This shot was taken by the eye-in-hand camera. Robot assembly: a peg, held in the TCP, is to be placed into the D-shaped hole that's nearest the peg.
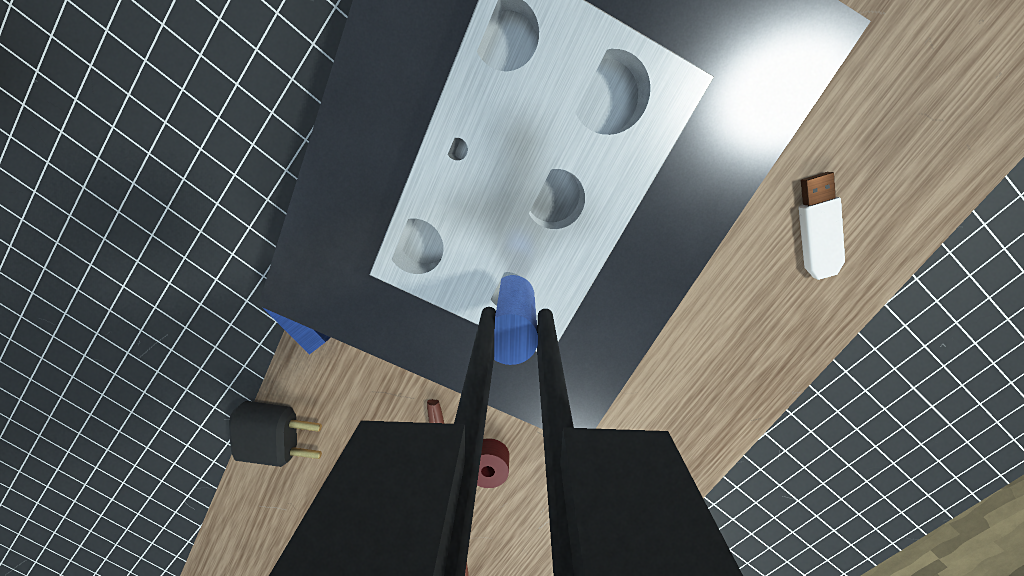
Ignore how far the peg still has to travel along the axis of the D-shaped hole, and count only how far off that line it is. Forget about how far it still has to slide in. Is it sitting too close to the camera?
Yes

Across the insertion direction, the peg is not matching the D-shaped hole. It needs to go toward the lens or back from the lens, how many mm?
Back from the lens, 5.3 mm.

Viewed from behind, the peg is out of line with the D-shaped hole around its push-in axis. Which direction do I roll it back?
Clockwise

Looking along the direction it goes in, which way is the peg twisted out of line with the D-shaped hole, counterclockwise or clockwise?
It's twisted 25° counterclockwise out of line.

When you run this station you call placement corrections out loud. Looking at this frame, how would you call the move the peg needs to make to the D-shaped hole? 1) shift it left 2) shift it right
1

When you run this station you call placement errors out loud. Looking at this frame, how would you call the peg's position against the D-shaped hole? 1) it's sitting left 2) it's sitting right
2
